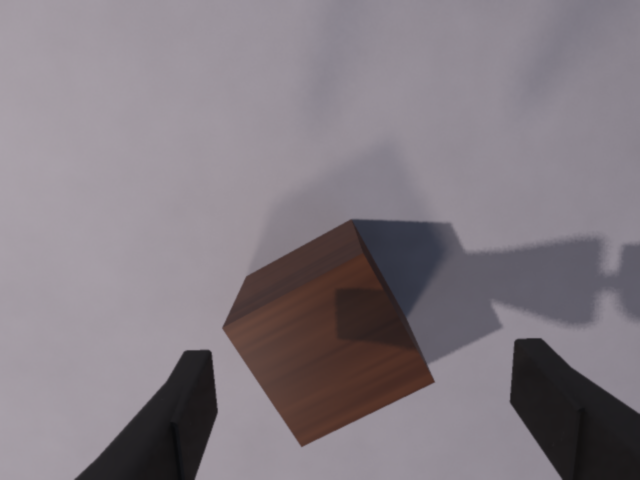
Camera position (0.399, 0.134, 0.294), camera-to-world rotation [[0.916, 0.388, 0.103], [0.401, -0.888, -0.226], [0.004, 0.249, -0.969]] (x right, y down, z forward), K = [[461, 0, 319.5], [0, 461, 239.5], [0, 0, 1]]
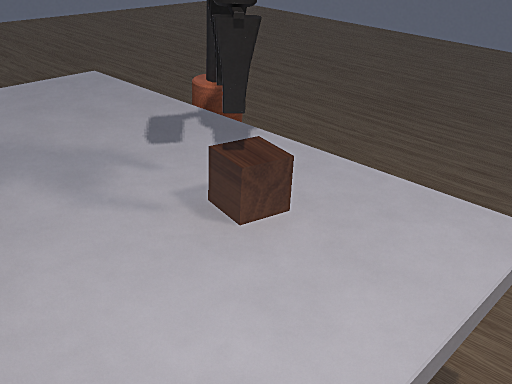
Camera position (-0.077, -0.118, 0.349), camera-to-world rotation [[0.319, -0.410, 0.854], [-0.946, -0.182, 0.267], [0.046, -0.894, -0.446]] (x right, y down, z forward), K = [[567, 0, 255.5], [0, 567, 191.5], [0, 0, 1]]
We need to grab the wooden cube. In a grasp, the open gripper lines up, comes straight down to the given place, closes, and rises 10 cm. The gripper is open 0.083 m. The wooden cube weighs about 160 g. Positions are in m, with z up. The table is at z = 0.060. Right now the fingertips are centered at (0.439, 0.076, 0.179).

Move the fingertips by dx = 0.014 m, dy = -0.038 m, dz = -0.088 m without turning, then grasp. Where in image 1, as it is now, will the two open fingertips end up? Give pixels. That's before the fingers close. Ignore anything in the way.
(254, 356) and (424, 350)

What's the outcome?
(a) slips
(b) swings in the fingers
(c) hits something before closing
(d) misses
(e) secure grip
e
